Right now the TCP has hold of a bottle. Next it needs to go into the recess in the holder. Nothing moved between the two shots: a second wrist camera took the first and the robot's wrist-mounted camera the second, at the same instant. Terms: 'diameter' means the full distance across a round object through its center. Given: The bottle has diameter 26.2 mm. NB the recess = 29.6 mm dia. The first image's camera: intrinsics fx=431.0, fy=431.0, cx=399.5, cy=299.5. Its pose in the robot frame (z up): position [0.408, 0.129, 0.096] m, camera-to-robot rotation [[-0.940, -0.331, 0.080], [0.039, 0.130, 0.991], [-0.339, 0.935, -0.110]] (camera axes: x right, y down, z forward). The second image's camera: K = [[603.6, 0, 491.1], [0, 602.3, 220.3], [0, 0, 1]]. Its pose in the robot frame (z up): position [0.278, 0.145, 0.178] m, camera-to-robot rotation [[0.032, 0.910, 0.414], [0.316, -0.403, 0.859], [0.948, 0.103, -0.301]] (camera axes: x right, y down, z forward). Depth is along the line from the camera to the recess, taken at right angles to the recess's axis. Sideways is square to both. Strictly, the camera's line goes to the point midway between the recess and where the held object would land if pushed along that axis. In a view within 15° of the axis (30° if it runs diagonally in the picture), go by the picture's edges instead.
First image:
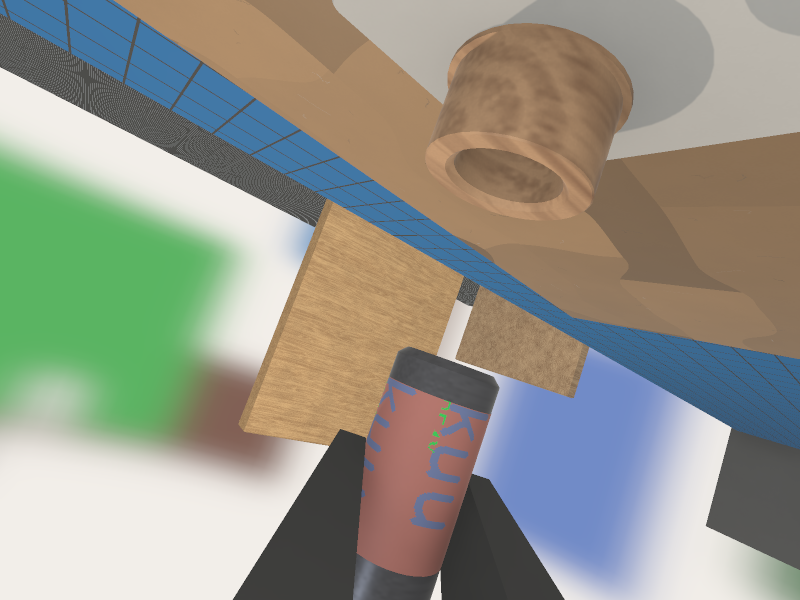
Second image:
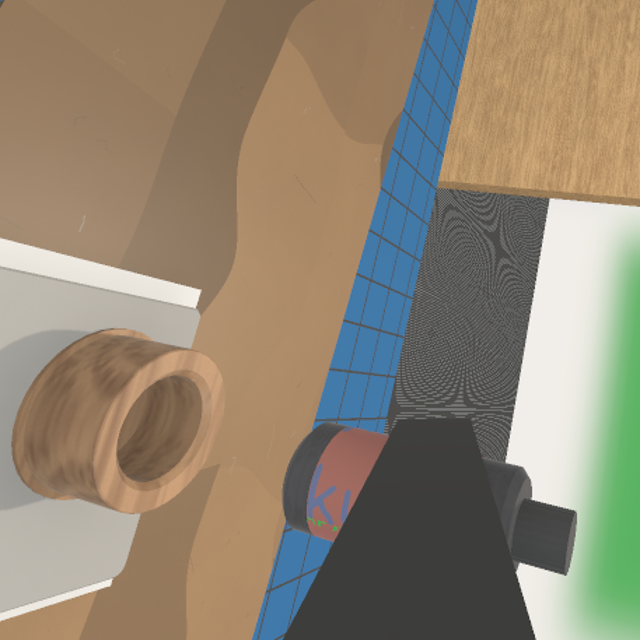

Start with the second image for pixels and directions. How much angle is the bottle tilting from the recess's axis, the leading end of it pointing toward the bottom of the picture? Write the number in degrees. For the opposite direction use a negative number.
0
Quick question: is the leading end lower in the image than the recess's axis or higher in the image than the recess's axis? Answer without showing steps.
lower
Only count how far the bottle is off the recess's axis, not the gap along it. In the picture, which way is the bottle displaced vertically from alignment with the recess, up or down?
Down
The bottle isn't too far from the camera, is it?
No, it isn't.
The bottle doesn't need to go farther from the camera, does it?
Yes, it does.
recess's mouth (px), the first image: (504, 183)
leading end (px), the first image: (450, 361)
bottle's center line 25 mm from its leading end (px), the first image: (416, 460)
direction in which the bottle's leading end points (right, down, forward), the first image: [0.34, -0.93, 0.11]
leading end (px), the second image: (309, 472)
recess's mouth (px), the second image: (168, 428)
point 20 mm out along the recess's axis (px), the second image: (225, 443)
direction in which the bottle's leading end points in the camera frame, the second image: [-0.95, -0.10, 0.30]
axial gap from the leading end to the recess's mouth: 49 mm
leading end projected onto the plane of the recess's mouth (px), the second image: (158, 432)
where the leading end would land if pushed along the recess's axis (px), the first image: (512, 180)
